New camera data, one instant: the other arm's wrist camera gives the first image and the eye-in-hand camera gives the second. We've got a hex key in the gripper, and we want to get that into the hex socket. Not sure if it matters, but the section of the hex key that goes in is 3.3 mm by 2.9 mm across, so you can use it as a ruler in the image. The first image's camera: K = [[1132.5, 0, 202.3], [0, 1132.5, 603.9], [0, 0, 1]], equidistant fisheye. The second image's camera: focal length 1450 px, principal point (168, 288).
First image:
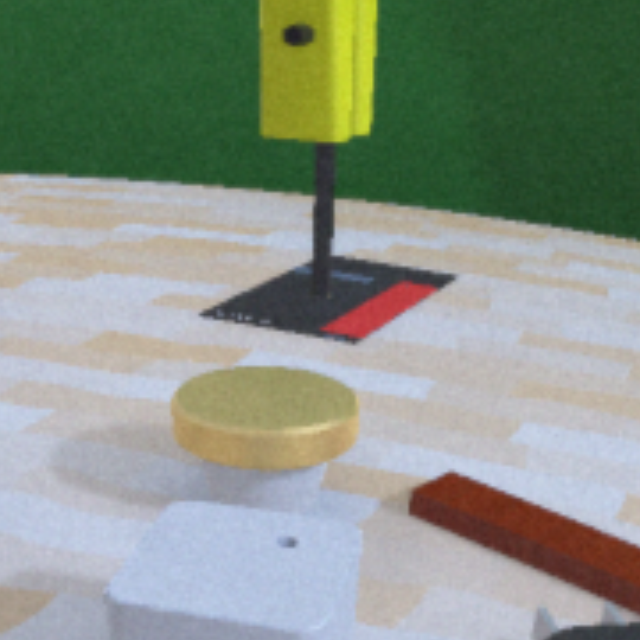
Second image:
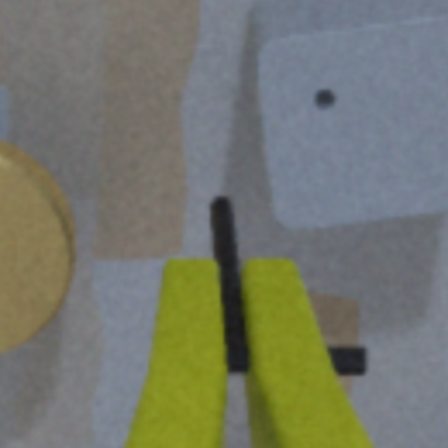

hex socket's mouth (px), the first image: (286, 542)
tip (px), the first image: (321, 294)
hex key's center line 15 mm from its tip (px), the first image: (324, 205)
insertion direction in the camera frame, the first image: [0.00, 0.85, 0.52]
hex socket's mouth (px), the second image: (324, 100)
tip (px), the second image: (221, 205)
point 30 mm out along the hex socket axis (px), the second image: (346, 172)
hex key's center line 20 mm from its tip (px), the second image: (227, 269)
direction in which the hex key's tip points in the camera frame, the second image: [-0.01, -0.47, 0.89]
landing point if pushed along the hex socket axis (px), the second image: (211, 113)
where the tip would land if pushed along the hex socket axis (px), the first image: (312, 494)
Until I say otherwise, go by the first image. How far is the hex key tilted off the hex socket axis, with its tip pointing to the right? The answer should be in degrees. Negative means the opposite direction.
0.0
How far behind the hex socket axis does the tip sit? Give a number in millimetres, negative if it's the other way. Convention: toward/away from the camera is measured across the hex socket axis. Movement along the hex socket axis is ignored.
18
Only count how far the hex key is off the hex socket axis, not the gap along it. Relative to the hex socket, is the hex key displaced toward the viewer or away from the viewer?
Away from the viewer
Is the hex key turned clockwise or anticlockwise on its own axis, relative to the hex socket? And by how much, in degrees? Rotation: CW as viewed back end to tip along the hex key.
Hard to tell from this view: somewhere between 35.0 degrees clockwise and 6.0 degrees anticlockwise. A closer look or another angle would help.
